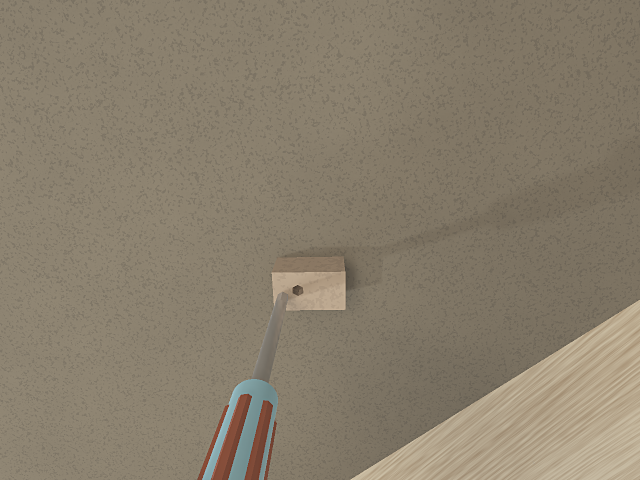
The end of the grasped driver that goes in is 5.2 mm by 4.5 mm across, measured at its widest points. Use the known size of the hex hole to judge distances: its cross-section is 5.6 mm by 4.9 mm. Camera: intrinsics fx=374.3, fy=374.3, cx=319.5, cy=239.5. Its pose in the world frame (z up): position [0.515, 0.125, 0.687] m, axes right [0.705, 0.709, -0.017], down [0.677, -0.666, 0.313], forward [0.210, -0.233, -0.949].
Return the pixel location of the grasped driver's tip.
(283, 296)
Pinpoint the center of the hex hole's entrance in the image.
(297, 290)
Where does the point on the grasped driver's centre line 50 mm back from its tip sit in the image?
(266, 357)
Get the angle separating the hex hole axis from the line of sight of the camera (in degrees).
26 deg
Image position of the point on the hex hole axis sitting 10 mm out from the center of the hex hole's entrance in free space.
(296, 300)
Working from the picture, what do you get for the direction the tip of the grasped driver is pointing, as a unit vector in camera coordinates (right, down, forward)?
[0.01, -0.25, 0.97]
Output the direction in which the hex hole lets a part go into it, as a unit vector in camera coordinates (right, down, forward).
[0.02, -0.31, 0.95]
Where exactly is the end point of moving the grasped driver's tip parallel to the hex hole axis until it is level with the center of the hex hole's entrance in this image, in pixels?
(283, 296)
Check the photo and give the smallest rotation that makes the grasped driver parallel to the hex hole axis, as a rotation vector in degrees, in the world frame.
[3, 3, 0]
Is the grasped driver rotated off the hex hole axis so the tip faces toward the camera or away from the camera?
away
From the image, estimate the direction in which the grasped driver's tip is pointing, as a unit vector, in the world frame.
[0.04, -0.05, -1.00]
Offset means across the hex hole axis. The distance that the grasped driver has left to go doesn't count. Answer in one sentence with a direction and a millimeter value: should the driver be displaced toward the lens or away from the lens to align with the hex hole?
It should be displaced 4.3 mm toward the lens.
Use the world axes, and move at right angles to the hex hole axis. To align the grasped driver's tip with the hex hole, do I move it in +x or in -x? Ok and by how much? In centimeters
+x, 0.27 cm
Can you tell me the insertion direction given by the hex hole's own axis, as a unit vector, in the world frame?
[0.00, 0.00, -1.00]
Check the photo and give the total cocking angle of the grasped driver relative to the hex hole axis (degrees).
4 deg
